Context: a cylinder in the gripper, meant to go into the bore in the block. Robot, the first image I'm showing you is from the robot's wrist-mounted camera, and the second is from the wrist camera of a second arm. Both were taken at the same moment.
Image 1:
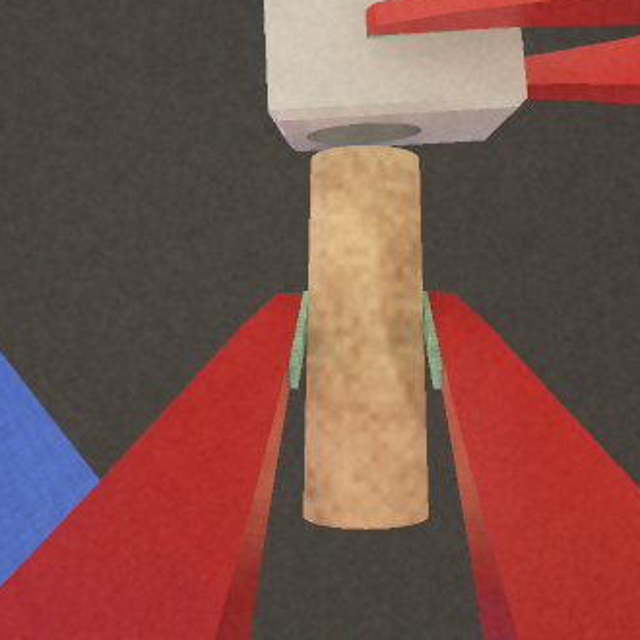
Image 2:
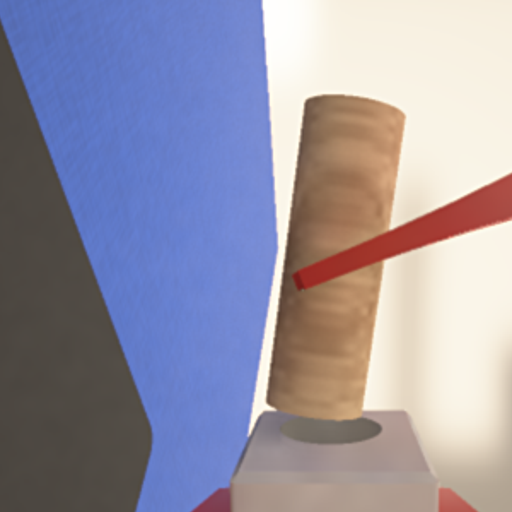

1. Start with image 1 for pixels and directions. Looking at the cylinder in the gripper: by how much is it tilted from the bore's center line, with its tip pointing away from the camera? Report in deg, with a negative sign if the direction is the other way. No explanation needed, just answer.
8.1
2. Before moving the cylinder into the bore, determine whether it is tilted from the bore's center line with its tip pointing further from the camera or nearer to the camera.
further
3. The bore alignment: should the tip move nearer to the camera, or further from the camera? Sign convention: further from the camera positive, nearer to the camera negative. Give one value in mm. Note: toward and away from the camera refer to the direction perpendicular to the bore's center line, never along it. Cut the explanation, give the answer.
-4.4
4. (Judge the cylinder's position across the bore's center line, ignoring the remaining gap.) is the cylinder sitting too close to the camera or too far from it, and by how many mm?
too far from the camera, 4.4 mm
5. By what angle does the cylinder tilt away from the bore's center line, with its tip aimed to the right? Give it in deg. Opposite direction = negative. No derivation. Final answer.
3.3
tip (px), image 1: (365, 161)
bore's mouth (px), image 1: (364, 134)
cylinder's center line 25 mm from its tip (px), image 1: (365, 270)
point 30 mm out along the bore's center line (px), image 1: (372, 268)
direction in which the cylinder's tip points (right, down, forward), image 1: [0.00, -0.96, 0.30]
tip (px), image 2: (313, 407)
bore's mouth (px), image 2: (331, 427)
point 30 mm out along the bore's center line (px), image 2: (331, 311)
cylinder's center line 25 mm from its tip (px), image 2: (327, 309)
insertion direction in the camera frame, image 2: [0.00, 0.99, 0.16]
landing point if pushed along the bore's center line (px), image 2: (313, 427)
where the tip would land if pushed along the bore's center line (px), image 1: (363, 137)
